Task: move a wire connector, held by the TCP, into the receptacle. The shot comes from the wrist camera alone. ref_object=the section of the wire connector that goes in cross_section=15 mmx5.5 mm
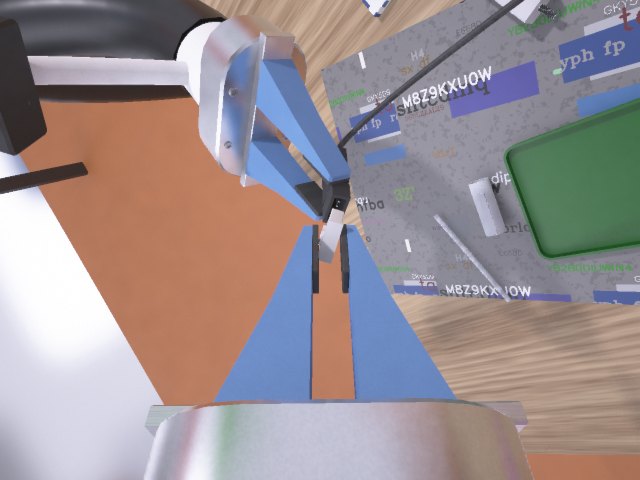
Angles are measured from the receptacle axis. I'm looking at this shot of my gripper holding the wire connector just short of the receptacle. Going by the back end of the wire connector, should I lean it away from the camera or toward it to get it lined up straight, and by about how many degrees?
Away from the camera, 29°
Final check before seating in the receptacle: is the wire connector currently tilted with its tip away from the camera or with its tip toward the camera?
It is tilted with its tip 29° away from the camera.
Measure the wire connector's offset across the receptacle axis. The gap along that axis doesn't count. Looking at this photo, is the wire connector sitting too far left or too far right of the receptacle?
It's sitting too far left.
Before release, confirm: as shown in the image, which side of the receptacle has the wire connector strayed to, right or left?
Left
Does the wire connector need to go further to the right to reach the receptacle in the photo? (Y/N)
Y
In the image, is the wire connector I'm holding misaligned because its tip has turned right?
Yes
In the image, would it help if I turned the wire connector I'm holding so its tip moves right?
No
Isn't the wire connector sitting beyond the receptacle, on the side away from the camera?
No
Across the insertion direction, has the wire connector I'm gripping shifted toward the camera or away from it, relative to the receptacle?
It has shifted toward the camera.
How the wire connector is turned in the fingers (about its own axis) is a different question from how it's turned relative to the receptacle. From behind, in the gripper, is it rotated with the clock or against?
with
